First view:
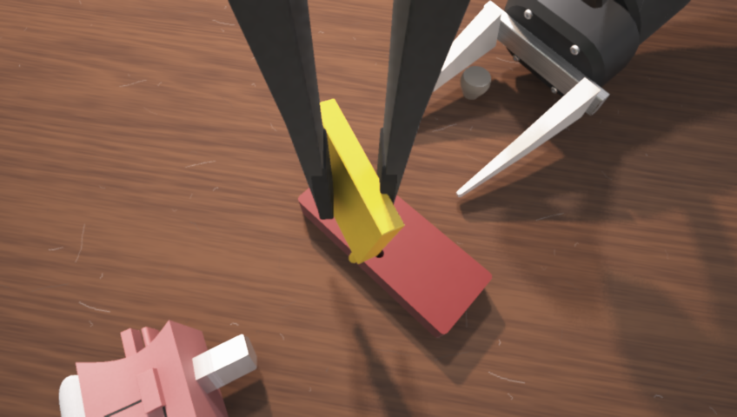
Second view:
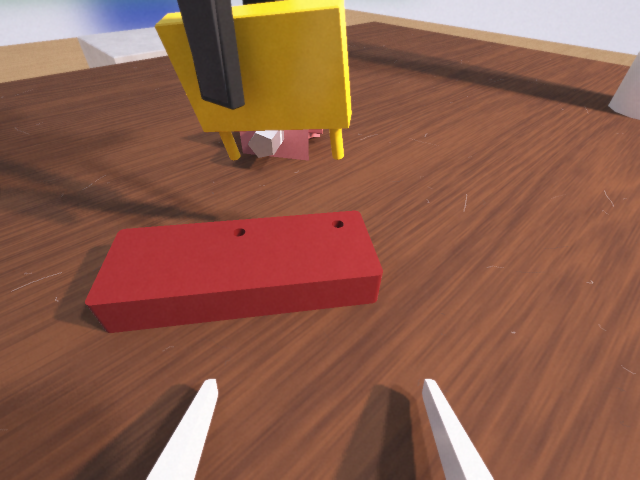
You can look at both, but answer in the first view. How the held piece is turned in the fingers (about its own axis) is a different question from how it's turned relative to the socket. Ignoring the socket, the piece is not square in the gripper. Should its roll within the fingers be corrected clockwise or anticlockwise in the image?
Clockwise
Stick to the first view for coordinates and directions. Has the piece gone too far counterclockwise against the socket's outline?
No
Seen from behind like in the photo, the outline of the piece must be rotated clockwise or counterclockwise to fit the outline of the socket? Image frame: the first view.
counterclockwise
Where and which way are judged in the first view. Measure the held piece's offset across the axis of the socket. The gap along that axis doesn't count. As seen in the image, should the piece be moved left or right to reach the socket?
Right
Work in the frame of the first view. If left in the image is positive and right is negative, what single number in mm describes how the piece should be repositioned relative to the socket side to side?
-8 mm
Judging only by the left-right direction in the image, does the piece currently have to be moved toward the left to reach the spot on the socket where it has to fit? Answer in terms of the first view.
No
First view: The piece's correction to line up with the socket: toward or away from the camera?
Away
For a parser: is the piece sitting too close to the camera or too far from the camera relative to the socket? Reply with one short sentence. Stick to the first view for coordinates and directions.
It is too close to the camera.
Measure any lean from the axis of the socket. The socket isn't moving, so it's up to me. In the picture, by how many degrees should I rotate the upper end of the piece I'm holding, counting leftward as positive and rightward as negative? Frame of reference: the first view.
13°
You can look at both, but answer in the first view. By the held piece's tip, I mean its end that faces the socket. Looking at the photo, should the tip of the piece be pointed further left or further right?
It should be pointed further right.
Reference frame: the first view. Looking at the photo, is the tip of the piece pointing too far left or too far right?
It's pointing too far left.
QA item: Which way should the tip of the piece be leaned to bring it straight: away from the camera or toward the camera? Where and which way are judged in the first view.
The tip should be leaned 2° toward the camera.
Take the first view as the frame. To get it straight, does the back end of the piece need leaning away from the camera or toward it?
Away from the camera
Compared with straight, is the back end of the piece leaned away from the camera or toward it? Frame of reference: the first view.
Toward the camera
